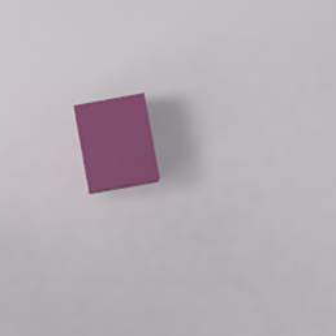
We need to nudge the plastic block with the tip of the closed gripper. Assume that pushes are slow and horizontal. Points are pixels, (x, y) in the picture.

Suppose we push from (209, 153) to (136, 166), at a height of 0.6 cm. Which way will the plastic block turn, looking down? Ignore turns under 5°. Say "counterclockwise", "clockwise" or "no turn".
clockwise
